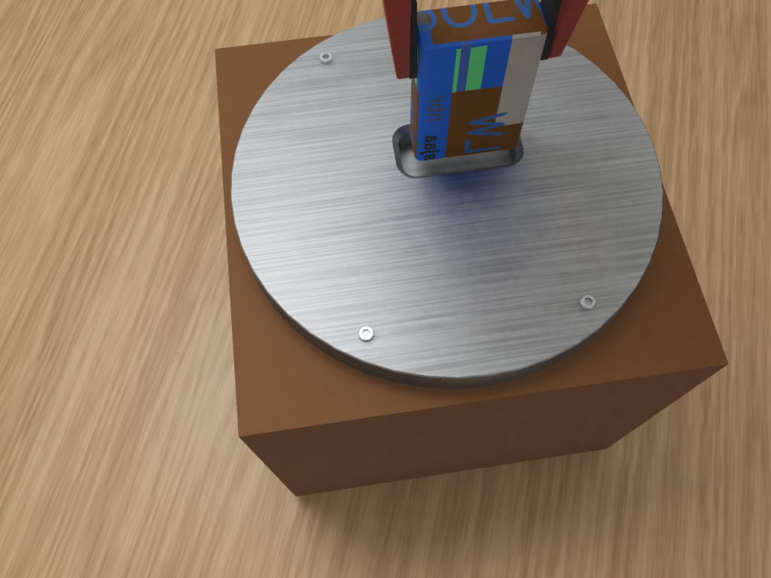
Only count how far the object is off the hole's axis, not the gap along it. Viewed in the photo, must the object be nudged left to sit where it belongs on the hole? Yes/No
Yes
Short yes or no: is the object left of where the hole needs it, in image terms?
No
